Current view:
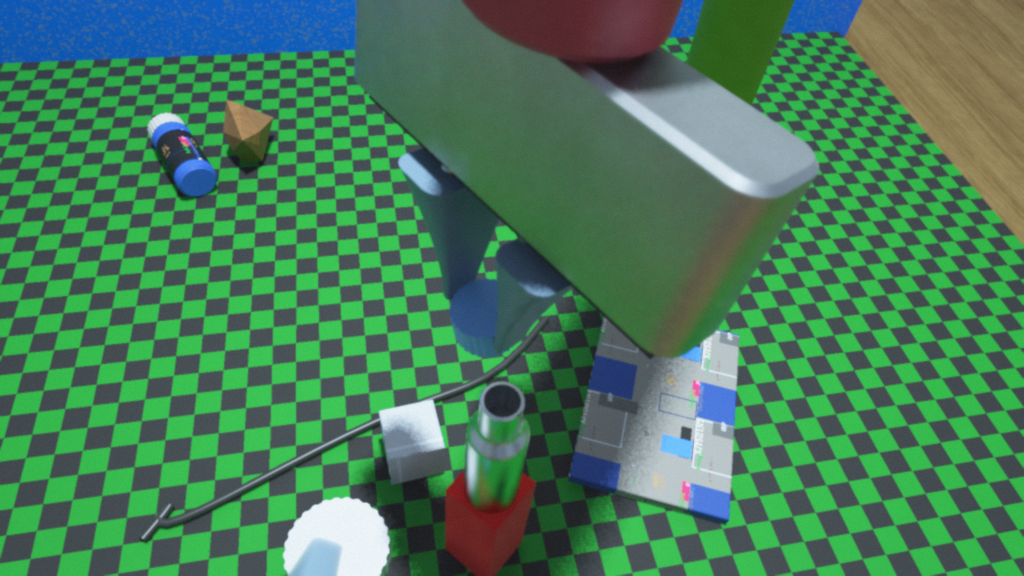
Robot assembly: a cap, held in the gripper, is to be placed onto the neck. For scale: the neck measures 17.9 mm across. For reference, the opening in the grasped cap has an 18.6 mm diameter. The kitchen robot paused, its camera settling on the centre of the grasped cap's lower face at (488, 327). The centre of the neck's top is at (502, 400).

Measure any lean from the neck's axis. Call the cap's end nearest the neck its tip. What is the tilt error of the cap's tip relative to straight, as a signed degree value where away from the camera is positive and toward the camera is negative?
+5°
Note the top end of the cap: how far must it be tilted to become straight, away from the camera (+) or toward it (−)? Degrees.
5°
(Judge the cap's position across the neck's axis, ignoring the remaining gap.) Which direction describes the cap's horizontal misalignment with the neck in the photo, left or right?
Left
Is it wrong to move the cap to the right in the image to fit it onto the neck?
No
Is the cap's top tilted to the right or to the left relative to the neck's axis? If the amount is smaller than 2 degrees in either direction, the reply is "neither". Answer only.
Left
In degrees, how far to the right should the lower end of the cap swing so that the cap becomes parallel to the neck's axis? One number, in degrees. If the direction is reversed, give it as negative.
-7
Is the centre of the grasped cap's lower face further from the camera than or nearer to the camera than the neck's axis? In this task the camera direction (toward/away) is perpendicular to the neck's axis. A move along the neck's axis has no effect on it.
Further
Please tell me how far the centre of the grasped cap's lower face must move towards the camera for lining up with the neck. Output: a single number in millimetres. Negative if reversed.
+6
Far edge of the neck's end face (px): (504, 381)
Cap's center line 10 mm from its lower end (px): (485, 312)
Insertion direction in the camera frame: [-0.08, 0.63, 0.77]
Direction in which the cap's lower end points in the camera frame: [0.05, 0.57, 0.82]
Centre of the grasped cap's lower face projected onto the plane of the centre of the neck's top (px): (483, 386)
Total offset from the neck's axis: 10 mm
